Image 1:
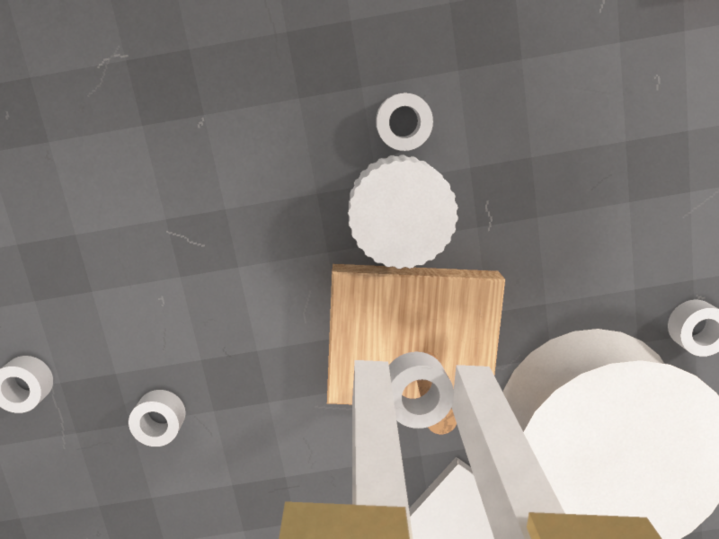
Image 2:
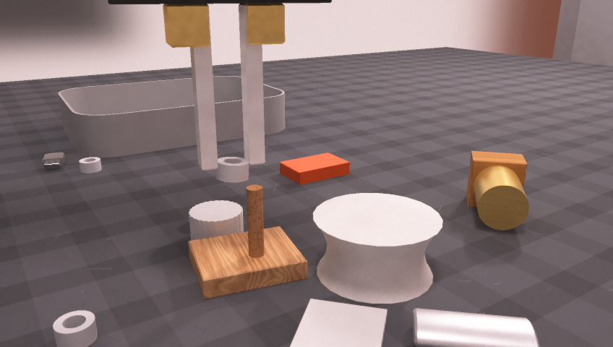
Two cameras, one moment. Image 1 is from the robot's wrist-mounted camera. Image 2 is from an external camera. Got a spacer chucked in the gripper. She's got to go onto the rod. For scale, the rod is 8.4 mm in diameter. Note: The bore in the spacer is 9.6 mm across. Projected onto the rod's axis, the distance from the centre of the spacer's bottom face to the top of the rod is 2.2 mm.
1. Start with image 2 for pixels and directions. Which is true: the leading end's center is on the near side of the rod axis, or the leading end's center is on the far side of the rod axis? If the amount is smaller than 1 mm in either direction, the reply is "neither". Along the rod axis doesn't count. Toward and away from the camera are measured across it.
Far side

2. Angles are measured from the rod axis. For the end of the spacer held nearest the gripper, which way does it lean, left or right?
right

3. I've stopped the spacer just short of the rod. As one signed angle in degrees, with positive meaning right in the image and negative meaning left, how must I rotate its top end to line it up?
-4°

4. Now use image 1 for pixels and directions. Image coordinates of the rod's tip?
[441, 420]

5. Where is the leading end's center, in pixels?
[414, 381]

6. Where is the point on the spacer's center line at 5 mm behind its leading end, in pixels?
[417, 389]

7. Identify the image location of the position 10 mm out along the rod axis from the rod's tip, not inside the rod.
[447, 439]

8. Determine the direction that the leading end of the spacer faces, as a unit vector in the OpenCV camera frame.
[-0.10, -0.24, 0.96]

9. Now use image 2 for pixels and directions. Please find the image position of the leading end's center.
[232, 178]

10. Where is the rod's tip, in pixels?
[254, 187]

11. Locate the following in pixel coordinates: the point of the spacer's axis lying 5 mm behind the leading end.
[232, 169]

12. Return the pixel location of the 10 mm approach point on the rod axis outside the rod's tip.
[253, 169]

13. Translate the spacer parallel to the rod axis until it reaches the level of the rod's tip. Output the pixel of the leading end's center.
[232, 182]

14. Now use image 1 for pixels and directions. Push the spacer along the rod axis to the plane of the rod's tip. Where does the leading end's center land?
[413, 378]

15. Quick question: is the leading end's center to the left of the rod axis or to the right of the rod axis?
Left
